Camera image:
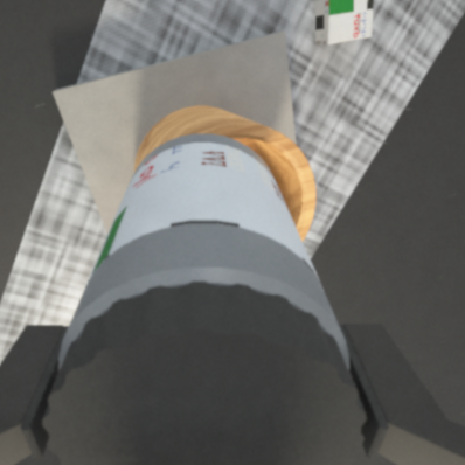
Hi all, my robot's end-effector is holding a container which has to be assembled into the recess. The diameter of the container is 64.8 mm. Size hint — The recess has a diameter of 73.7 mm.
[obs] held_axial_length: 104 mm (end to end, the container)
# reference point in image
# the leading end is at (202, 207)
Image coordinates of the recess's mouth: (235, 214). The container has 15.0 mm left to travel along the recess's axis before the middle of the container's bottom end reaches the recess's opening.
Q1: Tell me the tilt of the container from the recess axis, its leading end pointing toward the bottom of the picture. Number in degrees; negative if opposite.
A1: -6

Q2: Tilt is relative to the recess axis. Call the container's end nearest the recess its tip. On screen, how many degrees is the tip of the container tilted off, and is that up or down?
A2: 6°, up

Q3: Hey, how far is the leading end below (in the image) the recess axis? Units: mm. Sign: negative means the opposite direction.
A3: -11.4

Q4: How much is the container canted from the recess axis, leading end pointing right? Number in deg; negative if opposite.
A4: 14
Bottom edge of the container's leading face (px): (202, 264)
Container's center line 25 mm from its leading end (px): (202, 236)
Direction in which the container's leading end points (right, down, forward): [0.00, -0.52, 0.85]
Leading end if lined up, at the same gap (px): (246, 226)
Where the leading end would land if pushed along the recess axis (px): (194, 196)
